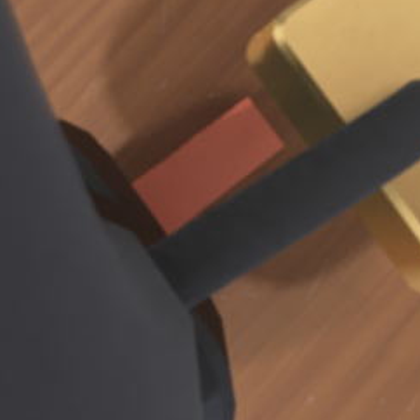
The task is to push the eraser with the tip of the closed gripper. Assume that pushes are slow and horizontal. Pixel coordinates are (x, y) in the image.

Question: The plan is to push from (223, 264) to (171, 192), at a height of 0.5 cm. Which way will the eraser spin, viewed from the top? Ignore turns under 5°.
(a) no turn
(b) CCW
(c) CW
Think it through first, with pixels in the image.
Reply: In the image, it goes mostly up.
The center of mass is at (205, 166).
The push's line passes left of the center of mass.
Pushing up, left of the center of mass, turns it clockwise.
Answer: c
